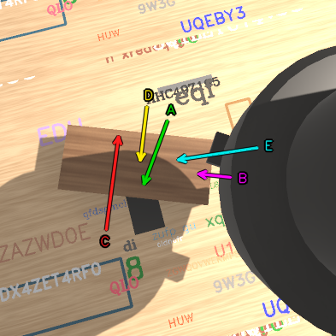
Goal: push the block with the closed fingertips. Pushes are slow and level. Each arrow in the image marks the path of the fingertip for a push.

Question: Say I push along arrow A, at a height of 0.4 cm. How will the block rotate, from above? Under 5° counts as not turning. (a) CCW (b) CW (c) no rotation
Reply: b
